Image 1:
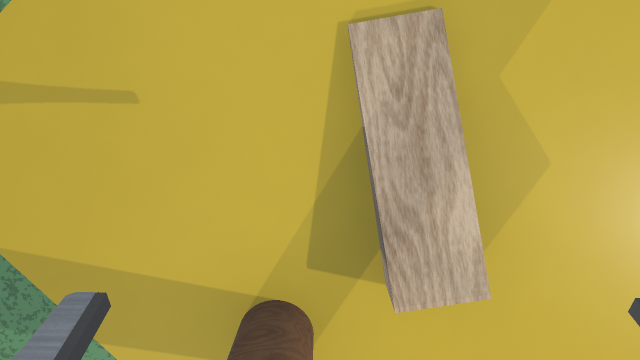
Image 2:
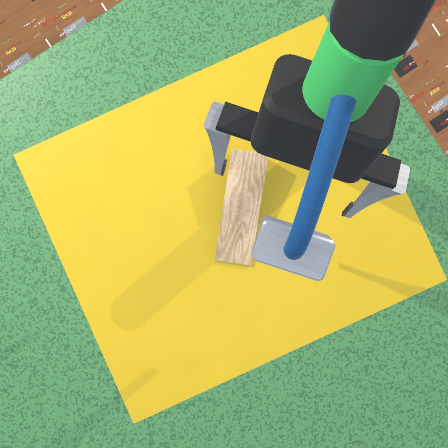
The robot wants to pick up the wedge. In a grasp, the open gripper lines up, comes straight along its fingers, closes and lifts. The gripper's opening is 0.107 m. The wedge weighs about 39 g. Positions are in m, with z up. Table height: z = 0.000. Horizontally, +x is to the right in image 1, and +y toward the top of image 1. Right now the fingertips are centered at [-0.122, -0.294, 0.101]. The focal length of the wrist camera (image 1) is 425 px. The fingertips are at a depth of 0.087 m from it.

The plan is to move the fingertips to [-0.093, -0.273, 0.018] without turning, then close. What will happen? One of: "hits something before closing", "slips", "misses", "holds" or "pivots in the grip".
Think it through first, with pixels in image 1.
Open fingertips: [282, 148] and [558, 151]
Their height above the table: 0.018 m
Way in: clear.
Between the pads: nothing. They close 0.002 m short of it.
Answer: misses

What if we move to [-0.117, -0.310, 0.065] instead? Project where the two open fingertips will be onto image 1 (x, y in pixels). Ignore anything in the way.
[189, 291] and [551, 295]
